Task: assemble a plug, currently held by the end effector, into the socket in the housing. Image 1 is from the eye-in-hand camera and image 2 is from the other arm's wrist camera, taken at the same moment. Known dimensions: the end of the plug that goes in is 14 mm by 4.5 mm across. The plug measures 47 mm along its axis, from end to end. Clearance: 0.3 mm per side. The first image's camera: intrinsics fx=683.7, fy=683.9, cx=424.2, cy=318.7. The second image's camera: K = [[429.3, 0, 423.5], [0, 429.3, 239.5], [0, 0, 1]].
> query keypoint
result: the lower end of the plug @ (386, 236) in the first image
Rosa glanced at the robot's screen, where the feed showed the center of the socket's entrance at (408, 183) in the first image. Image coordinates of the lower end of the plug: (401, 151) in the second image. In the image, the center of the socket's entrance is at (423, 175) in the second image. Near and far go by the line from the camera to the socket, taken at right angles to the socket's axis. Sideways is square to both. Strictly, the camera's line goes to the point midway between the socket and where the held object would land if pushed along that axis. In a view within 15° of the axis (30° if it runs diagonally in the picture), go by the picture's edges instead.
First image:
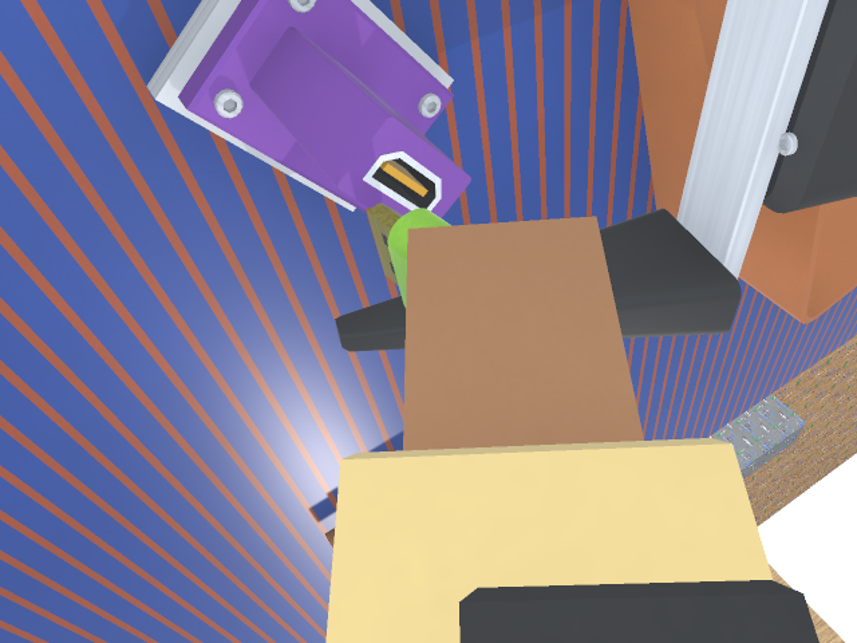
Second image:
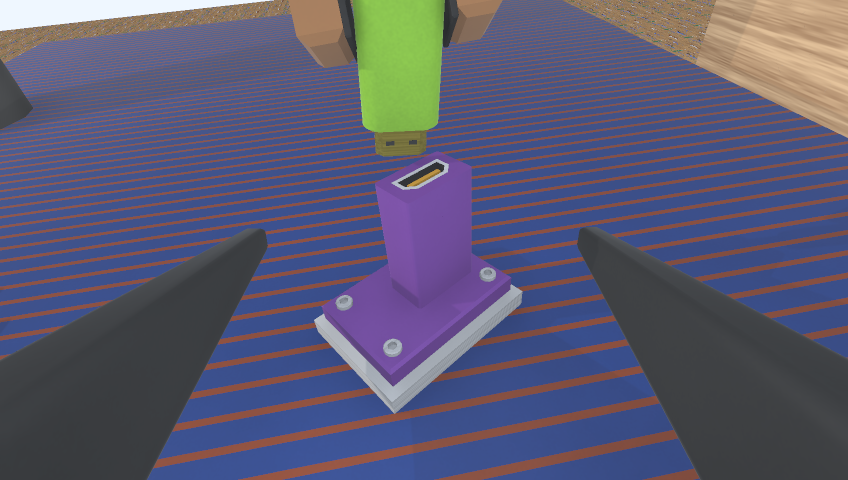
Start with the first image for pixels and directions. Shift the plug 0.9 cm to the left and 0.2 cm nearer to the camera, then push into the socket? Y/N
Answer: No. That move goes the wrong way. Swing the plug's rear end 8° to the left, pivoting on its tip. Twist it 35° anticlockwise, as seen from its rear end. Shift the plug 0.9 cm to the right and 0.2 cm nearer to the camera. Then push it straight in.
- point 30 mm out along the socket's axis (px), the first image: (511, 285)
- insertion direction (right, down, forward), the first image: [-0.51, -0.61, 0.61]
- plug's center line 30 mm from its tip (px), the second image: (399, 40)
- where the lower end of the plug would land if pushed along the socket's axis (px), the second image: (402, 164)
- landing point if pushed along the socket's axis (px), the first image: (375, 224)
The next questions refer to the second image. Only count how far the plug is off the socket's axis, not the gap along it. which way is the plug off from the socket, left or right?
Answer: left
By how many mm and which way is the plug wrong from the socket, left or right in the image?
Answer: 6 mm left
